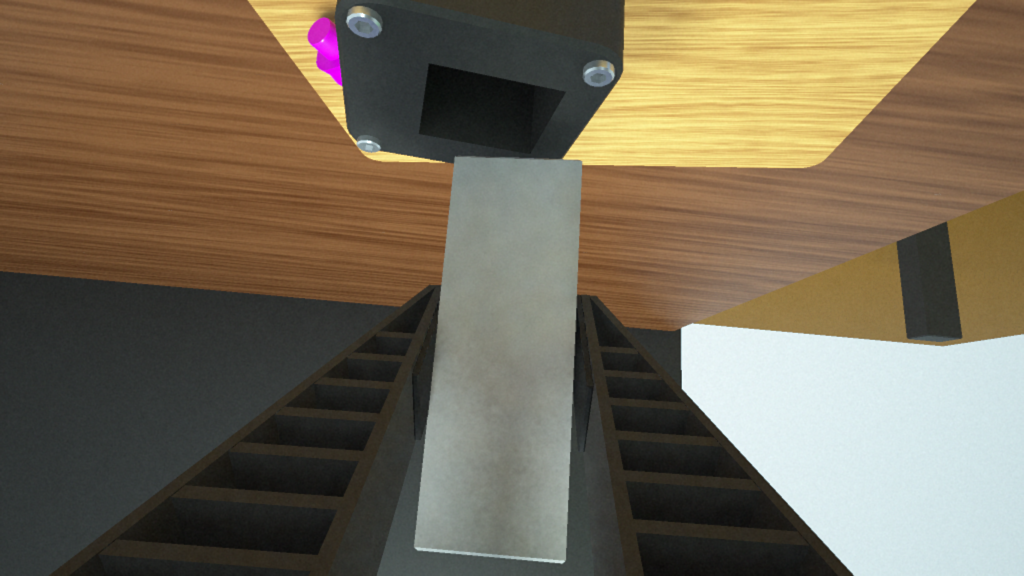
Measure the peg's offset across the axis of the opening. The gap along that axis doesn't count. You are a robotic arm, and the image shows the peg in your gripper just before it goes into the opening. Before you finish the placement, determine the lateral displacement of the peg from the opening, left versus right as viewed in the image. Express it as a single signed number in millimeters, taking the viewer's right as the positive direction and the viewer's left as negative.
+9 mm

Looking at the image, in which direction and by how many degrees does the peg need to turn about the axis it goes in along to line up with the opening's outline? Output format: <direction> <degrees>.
clockwise 17

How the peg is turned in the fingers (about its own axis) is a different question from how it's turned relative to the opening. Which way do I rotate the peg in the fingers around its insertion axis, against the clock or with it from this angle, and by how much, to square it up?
With the clock, 3°

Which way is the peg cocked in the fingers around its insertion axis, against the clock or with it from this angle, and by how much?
Against the clock, 3°

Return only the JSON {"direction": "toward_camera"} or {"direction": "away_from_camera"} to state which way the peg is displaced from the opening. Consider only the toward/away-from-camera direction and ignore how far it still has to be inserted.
{"direction": "away_from_camera"}

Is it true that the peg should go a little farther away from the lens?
No
